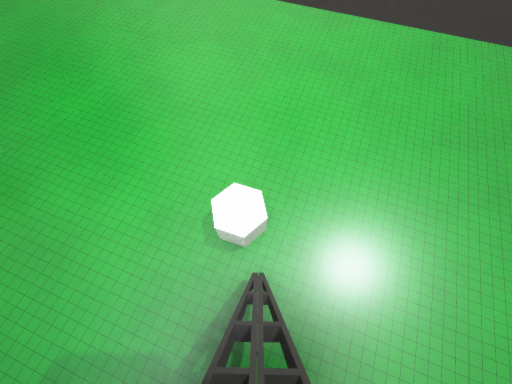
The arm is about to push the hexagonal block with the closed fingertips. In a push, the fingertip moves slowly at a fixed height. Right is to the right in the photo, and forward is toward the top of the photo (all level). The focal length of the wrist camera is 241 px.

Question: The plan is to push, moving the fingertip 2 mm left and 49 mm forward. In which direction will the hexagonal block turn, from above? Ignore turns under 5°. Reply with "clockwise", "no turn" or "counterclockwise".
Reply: counterclockwise

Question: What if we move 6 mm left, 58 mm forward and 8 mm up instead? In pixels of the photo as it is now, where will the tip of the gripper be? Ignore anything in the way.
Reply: (249, 194)
